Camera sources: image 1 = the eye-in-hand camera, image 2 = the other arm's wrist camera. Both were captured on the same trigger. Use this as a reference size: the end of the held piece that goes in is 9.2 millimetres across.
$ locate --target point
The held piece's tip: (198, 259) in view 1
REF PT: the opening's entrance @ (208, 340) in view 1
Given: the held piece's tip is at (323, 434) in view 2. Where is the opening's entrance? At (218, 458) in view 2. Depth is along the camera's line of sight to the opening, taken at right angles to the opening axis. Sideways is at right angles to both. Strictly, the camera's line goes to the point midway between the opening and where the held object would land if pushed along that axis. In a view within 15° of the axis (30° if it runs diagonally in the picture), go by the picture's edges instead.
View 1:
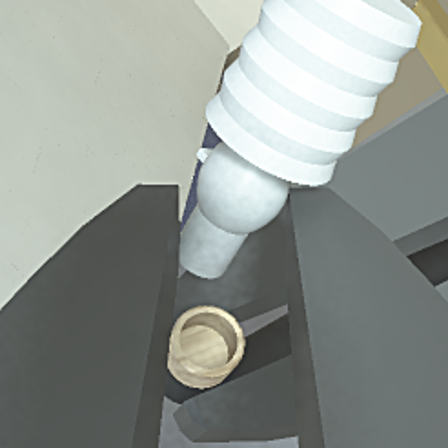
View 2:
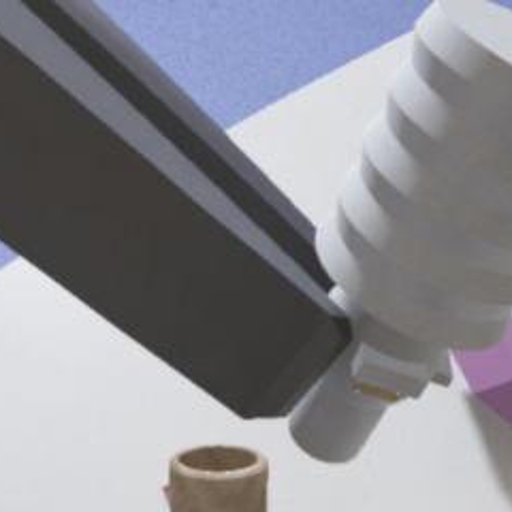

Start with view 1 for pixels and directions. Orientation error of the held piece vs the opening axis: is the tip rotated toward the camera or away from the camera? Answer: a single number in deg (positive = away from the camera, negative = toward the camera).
-33

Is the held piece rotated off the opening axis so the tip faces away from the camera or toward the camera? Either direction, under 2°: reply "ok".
toward

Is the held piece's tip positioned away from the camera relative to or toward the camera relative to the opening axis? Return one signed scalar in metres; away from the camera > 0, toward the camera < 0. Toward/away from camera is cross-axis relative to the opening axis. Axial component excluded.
+0.010
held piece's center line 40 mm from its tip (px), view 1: (324, 48)
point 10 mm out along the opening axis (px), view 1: (221, 321)
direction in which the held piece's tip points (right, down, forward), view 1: [-0.46, 0.79, 0.41]
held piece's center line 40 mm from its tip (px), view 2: (490, 143)
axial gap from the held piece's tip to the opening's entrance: 0.004 m
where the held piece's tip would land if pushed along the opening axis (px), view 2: (322, 467)
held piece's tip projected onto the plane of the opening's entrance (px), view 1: (194, 268)

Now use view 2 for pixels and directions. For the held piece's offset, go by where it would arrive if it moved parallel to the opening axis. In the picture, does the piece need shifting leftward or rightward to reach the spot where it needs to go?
It needs shifting leftward.

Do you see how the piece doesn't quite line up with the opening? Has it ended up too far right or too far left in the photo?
It's ended up too far right.
